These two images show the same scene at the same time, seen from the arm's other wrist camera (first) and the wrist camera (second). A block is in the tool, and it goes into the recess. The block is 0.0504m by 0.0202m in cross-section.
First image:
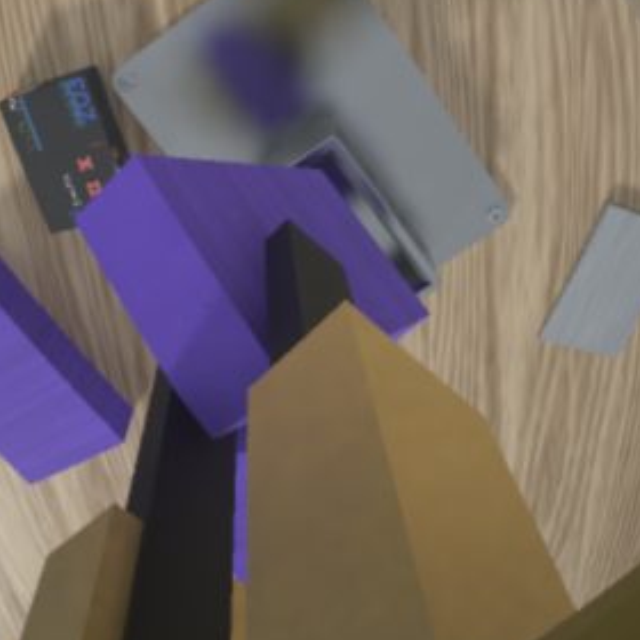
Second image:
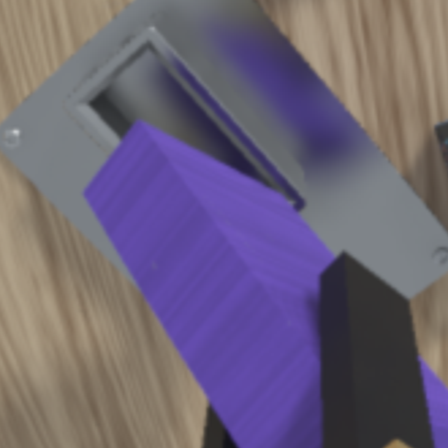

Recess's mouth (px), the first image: (350, 241)
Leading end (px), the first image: (348, 262)
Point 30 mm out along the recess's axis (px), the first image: (358, 290)
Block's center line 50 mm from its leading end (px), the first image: (256, 280)
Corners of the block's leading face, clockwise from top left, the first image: (272, 214), (321, 169), (430, 314), (374, 357)
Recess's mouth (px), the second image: (185, 154)
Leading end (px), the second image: (189, 193)
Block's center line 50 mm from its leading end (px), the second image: (301, 343)
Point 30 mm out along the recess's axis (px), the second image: (174, 199)
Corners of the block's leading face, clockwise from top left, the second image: (138, 119), (282, 195), (231, 255), (82, 192)
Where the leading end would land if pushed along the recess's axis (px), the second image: (195, 165)
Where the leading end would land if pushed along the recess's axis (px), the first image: (343, 232)

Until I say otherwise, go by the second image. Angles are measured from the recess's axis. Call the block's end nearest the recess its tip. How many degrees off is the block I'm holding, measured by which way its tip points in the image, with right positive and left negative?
-33.1°

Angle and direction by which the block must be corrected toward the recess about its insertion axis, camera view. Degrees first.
9.0° clockwise

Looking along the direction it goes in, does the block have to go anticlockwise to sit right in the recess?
No

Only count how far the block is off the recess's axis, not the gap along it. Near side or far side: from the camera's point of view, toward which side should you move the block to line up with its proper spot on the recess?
Near side

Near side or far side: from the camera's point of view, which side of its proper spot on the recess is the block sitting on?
Far side

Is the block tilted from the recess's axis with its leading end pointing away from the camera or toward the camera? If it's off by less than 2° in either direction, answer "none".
Toward

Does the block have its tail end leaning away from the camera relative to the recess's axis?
Yes

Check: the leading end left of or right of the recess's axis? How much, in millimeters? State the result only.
Right, 3 mm

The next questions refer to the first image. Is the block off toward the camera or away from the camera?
toward the camera

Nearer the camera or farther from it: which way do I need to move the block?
Farther from it.
